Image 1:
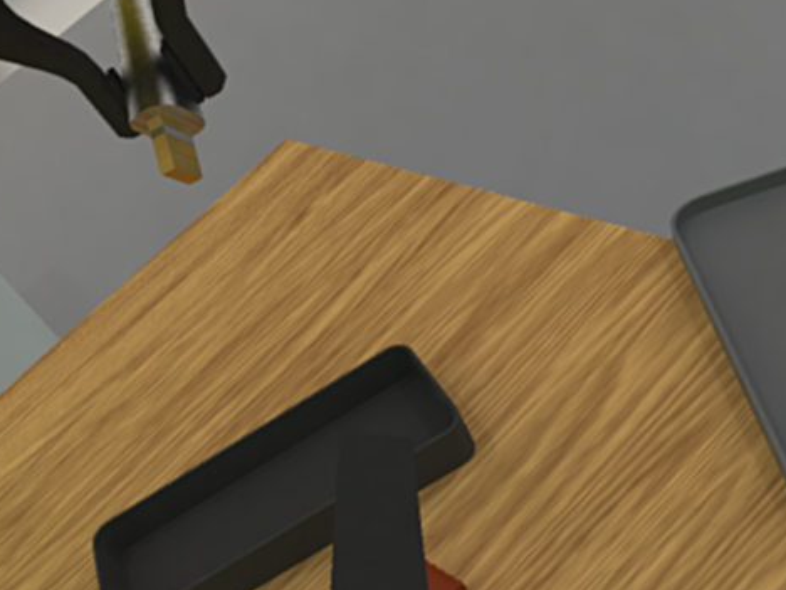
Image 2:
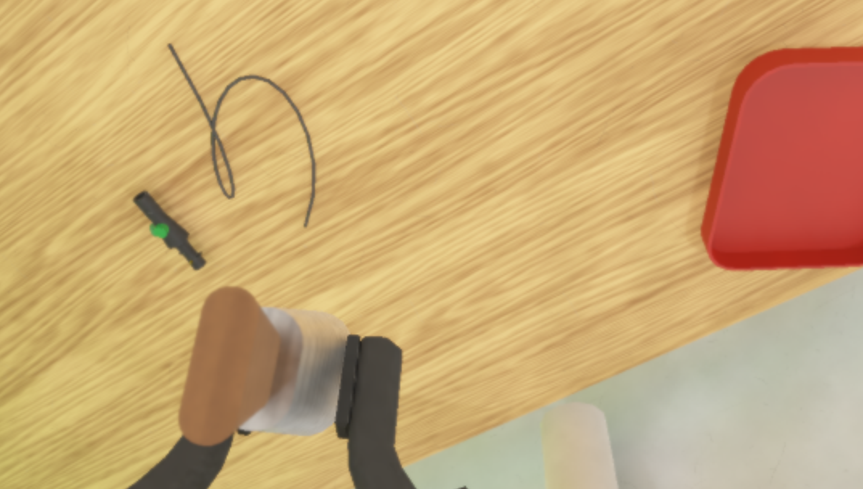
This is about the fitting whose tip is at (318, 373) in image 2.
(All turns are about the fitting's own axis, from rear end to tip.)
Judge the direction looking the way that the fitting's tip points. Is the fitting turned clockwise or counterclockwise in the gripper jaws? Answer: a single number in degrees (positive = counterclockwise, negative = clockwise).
-7
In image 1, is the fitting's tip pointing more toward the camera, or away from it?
toward
